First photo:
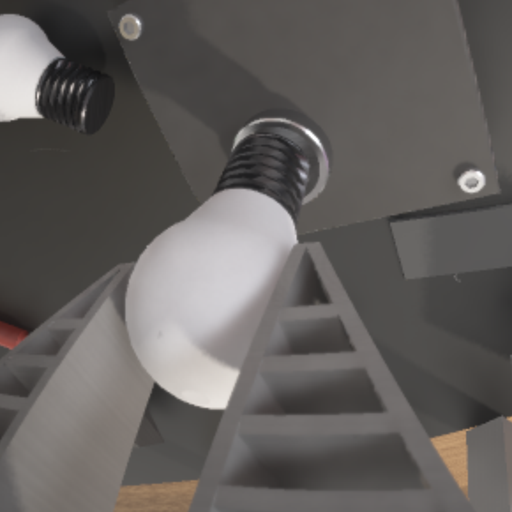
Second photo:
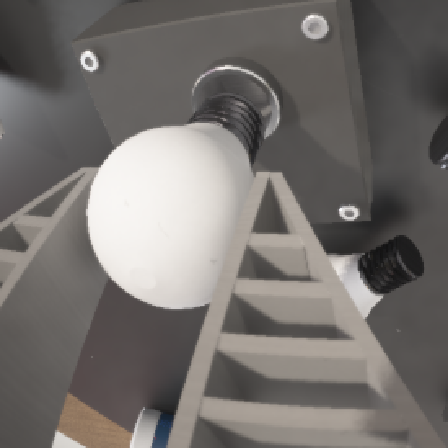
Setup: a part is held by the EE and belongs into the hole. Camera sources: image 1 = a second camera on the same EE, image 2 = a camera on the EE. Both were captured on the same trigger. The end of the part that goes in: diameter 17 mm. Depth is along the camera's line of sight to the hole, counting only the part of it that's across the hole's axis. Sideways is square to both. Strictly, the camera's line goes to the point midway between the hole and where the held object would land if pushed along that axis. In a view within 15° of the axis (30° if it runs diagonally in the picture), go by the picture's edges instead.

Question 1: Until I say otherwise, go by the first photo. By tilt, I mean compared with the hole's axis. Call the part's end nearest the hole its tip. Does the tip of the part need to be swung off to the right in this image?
Yes.
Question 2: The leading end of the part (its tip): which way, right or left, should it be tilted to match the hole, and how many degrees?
Right, 5.5°
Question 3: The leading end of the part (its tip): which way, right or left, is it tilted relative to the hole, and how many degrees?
Left, 5.5°
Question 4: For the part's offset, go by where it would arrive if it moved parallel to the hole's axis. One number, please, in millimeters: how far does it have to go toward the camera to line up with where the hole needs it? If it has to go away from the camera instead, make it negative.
-1.8 mm
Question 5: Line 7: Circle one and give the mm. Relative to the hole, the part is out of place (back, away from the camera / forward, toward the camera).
Forward, toward the camera, 1.8 mm
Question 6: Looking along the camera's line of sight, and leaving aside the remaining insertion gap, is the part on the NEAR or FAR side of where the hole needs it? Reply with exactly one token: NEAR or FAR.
NEAR
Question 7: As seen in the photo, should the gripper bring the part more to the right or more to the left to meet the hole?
It should bring it more to the right.
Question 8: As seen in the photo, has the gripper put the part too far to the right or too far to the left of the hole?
It has put it too far to the left.
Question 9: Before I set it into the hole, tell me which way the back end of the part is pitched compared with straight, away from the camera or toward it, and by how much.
Away from the camera by 7.3°
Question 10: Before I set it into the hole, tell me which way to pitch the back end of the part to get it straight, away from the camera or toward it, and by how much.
Toward the camera by 7.3°
